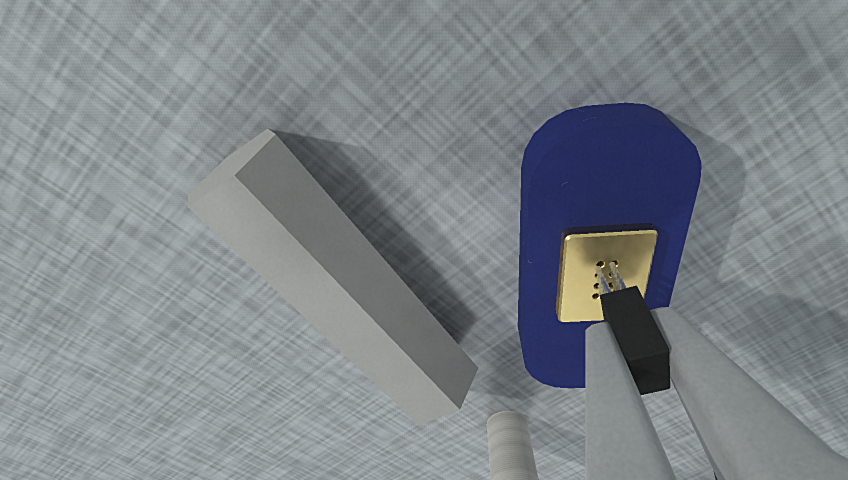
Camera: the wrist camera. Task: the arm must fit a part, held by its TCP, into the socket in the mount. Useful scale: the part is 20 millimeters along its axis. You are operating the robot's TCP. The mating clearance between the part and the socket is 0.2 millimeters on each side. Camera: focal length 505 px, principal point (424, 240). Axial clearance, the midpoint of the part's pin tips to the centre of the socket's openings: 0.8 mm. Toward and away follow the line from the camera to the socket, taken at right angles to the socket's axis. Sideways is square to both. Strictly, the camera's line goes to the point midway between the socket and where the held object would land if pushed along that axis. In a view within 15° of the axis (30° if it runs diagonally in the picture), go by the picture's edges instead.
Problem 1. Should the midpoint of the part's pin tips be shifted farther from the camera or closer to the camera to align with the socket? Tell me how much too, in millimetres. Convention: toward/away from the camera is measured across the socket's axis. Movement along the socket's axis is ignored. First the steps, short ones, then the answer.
Tip at (606, 279), socket at (605, 280)
Gap along the axis ≈ 0.8 mm
Pushed straight in, it lands at (605, 277)
Its miss has a component of 3.1 px closer to the camera
Scale that way ≈ 4.07 px/mm
Offset = 3.1 / 4.07 = 0.8 mm
=> 0.8 mm farther
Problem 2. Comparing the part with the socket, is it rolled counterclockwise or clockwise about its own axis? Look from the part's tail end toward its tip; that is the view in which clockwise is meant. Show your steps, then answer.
Across its tip, its midline runs from (597, 282) to (616, 277)
Matched to the socket, that would run from (597, 280) to (616, 278)
So it's rolled about 14° counterclockwise
=> counterclockwise
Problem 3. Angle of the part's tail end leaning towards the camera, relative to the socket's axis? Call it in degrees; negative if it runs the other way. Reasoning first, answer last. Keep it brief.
Tip at (606, 279)
20 mm back along its center line: (649, 373)
If it were straight, that would be at (642, 364)
The difference has a component of 11.6 px farther from the camera
At about 4.31 px/mm, that's 11.6 / 4.31 = 2.7 mm
Its tail end leans asin(2.7 / 20) = 8° that way, so its tip points closer to the camera
=> -8
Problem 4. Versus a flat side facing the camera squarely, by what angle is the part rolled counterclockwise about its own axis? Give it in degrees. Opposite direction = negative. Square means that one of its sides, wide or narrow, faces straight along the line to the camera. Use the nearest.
-10
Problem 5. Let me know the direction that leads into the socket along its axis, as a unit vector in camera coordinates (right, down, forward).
[0.02, -0.57, 0.82]
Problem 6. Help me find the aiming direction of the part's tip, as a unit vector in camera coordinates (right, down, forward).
[-0.05, -0.66, 0.75]
